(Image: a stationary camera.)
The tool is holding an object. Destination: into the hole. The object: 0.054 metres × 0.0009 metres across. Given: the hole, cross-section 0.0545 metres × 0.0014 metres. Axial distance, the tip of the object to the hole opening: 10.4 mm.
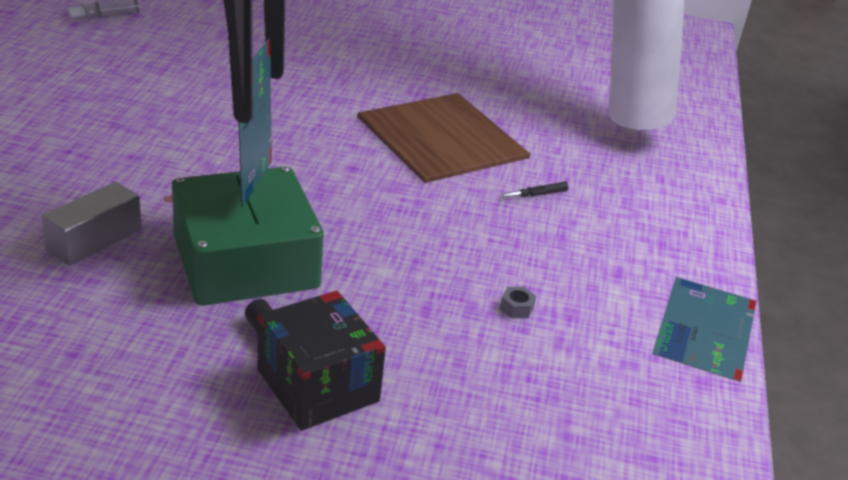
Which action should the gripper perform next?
Turn the object 32.8° counterclockwise, as seen from its rear end. Move the object 6 mm left and 2 mm towards the camera. Then slide it straight in.
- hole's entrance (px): [246, 199]
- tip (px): [257, 183]
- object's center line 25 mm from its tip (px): [256, 149]
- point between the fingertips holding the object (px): [259, 99]
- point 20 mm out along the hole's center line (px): [246, 171]
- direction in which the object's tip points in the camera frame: [-0.07, 0.81, 0.59]
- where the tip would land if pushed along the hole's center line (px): [257, 197]
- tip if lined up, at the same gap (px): [246, 185]
